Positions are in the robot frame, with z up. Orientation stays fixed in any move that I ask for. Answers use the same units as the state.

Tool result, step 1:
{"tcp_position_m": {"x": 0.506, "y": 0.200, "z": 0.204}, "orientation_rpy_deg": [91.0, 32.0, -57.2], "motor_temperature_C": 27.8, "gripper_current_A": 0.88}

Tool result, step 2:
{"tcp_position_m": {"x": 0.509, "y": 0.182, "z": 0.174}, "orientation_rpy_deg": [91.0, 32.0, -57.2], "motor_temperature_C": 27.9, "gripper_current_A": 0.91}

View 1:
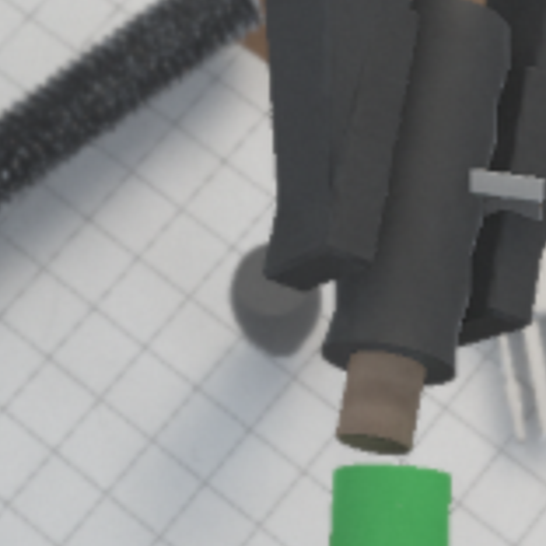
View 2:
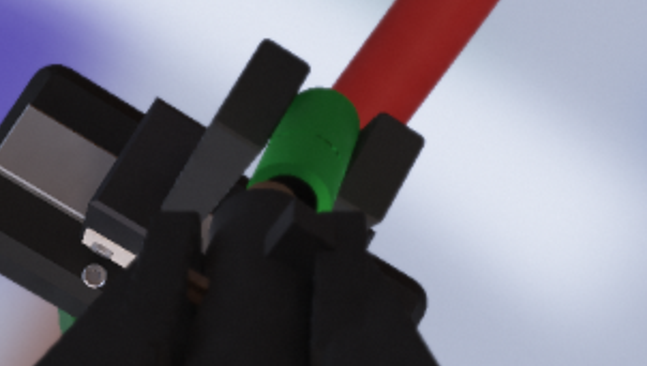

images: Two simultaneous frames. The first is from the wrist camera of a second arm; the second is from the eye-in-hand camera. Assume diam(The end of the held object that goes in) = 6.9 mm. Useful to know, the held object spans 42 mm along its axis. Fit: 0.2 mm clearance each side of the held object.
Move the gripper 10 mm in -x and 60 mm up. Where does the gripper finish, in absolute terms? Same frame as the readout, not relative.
{"x": 0.499, "y": 0.182, "z": 0.234}
